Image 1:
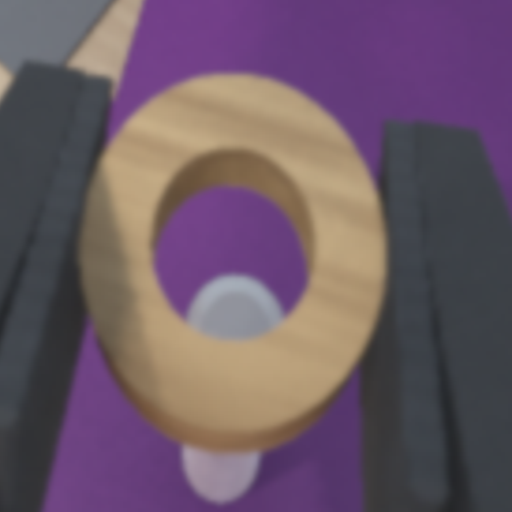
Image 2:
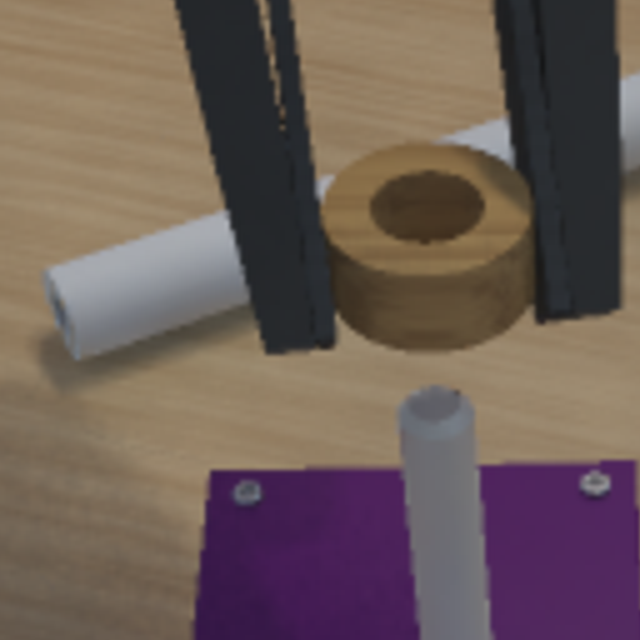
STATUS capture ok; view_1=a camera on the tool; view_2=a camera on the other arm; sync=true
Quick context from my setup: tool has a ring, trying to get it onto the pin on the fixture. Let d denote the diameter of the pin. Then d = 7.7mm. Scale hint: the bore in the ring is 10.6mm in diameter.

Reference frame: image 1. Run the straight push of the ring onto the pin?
Yes. It's lined up and straight, so guide it straight on.
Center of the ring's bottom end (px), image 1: (230, 274)
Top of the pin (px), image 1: (235, 332)
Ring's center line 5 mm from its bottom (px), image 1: (231, 257)
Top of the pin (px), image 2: (434, 403)
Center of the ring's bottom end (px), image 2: (433, 286)
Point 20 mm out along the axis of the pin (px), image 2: (420, 246)
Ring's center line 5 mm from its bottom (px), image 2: (430, 245)
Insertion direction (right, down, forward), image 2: [-0.03, 0.65, 0.76]
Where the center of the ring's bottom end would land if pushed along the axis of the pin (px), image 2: (444, 406)
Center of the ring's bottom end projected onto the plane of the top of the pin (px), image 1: (225, 321)
